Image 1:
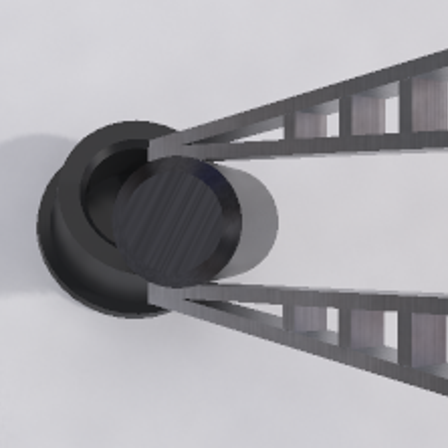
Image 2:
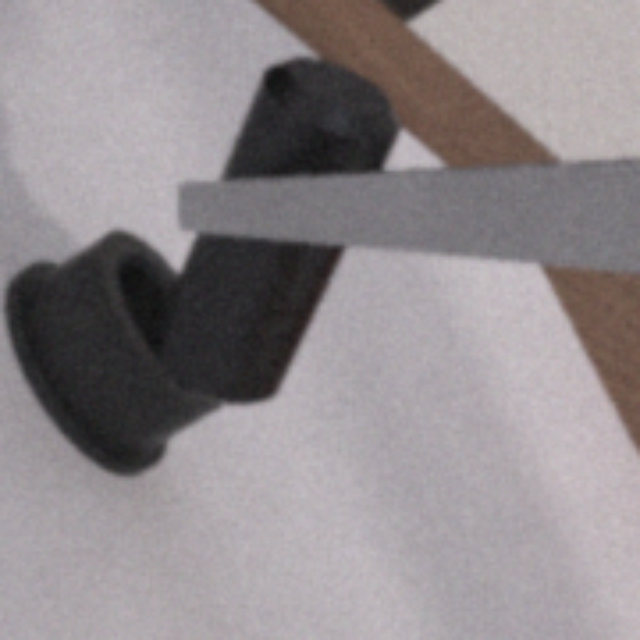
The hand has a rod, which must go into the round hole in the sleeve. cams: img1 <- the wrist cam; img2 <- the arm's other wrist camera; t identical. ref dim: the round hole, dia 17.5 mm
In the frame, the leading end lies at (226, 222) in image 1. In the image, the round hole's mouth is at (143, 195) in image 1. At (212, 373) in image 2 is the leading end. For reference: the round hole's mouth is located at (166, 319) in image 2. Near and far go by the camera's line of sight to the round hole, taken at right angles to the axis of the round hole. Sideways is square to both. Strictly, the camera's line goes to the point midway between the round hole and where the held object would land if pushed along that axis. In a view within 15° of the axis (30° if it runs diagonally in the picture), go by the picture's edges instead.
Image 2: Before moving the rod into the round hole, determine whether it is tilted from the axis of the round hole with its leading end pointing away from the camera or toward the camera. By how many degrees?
16° away

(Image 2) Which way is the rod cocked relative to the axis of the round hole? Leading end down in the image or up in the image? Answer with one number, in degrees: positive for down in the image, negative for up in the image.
30

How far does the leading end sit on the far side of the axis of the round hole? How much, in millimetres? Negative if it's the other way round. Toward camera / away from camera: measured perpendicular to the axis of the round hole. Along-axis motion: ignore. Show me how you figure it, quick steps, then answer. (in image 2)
Image 2: leading end at (212, 373), round hole at (166, 319)
Image 1: leading end at (226, 222), round hole at (143, 195)
Let g be the gap along the axis, d the offset away from image 2's camera, and s the offset downward in image 2
s ≈ 8.5 mm
In image 2 it looks 1.3 mm out along the axis: 0.93 g + 0.36 d - 0.01 s = 1.3
In image 1 it looks 13.0 mm across the axis (right is positive): -0.66 d + 0.75 s = 13.0
Solving: g = 5.4 mm, d = -10.0 mm
Answer: -10.0

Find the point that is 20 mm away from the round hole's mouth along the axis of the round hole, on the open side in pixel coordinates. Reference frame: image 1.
(167, 134)

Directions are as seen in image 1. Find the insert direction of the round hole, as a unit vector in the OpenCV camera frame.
[-0.20, 0.40, 0.89]

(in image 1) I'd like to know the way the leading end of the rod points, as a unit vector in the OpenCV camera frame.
[0.19, -0.01, 0.98]

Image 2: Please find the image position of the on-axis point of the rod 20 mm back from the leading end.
(273, 234)

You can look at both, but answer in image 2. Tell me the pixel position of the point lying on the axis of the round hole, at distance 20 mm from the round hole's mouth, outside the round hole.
(296, 238)

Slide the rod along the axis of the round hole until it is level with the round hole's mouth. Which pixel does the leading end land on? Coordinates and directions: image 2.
(176, 394)

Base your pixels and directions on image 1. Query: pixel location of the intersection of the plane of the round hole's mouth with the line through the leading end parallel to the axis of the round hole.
(218, 236)
